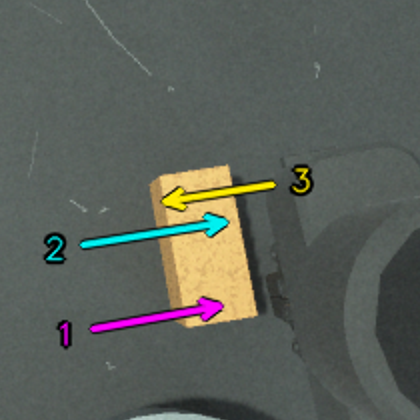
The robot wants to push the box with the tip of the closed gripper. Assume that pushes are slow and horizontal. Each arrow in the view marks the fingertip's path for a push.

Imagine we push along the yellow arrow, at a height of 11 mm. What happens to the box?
It slides, and turns counterclockwise by about 30° (seen from above).
